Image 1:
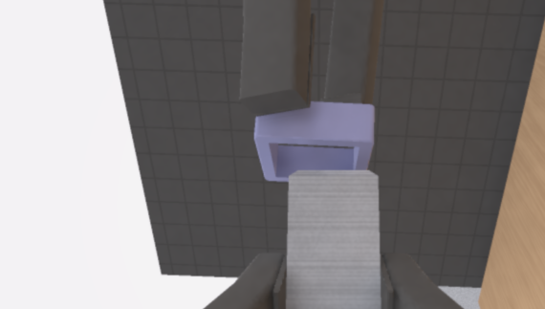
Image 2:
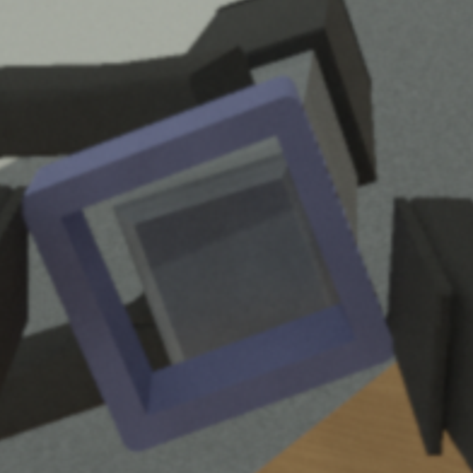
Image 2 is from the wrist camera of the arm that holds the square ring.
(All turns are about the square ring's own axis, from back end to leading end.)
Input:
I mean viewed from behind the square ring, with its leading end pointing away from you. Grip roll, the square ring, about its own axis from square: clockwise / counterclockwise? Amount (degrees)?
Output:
counterclockwise, 23°

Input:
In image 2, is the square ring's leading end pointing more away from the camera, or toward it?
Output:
away

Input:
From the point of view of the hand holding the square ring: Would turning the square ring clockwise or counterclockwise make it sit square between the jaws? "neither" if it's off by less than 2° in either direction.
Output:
clockwise

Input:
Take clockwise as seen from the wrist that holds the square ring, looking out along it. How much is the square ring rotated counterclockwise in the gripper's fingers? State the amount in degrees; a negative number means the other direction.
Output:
23
